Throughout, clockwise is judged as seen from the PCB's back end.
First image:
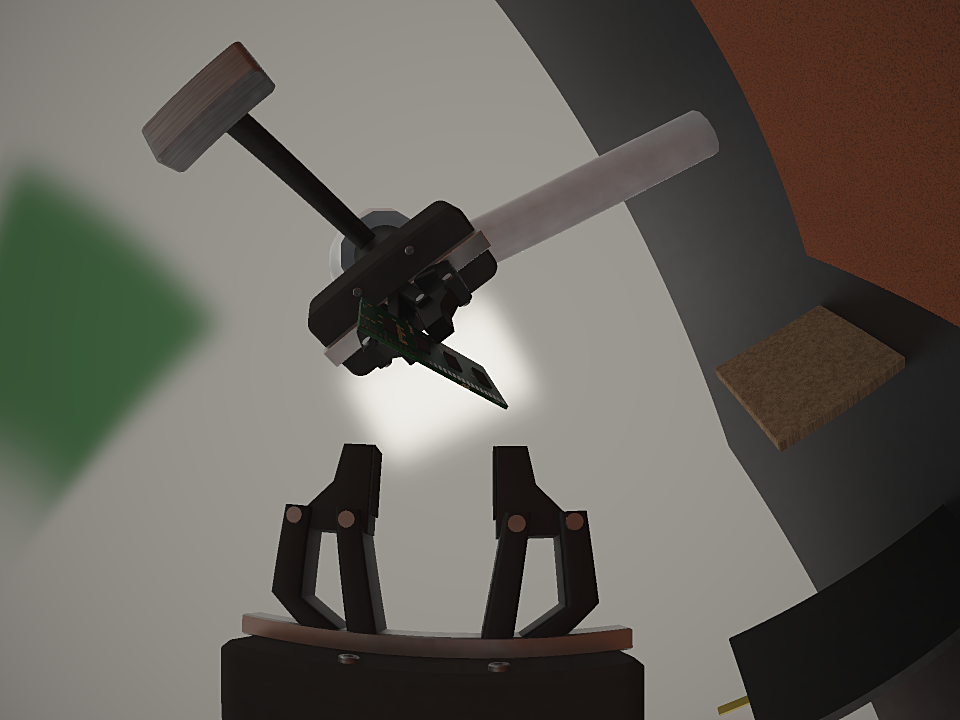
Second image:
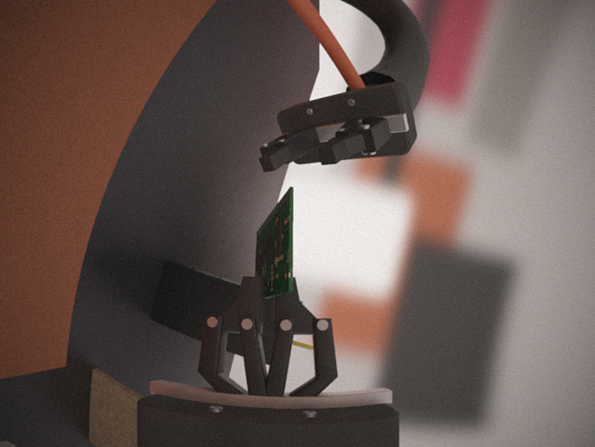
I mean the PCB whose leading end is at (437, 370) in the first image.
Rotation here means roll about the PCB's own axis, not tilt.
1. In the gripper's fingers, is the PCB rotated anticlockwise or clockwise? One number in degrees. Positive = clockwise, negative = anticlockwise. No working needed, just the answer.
20
